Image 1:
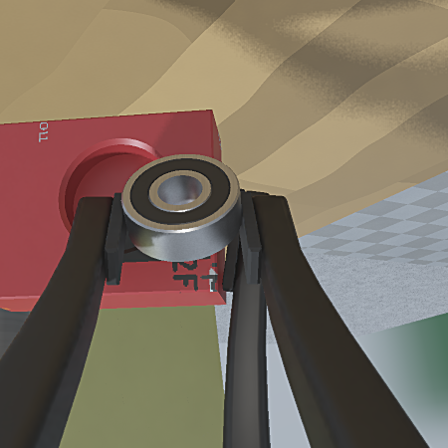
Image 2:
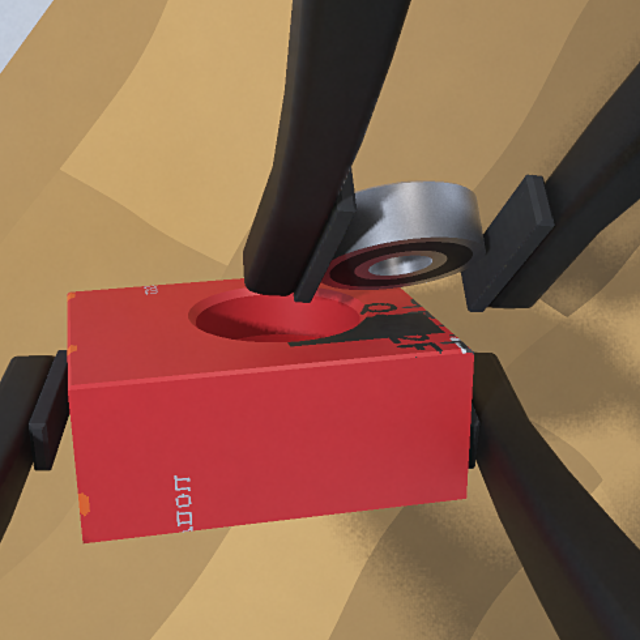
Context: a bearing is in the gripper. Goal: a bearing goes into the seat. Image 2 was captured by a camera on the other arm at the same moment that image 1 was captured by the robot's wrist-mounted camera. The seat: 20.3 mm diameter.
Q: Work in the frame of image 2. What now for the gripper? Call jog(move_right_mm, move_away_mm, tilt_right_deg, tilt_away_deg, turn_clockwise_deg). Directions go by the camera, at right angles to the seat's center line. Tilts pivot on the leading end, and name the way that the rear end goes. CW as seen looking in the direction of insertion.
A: jog(-14.7, 3.2, 7, -32, 0)
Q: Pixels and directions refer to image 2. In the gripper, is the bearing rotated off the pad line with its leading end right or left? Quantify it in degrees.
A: right, 6 deg
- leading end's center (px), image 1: [184, 219]
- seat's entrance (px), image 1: [116, 195]
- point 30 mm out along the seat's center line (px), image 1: [70, 139]
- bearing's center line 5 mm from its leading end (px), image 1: [181, 197]
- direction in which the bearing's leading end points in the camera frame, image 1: [0.11, 0.78, 0.61]
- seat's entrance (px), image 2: [277, 311]
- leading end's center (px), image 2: [400, 265]
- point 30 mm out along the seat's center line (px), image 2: [272, 59]
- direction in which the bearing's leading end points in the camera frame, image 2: [0.10, 0.97, -0.24]
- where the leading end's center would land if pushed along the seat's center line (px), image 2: [399, 319]
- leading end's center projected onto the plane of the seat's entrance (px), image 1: [189, 228]
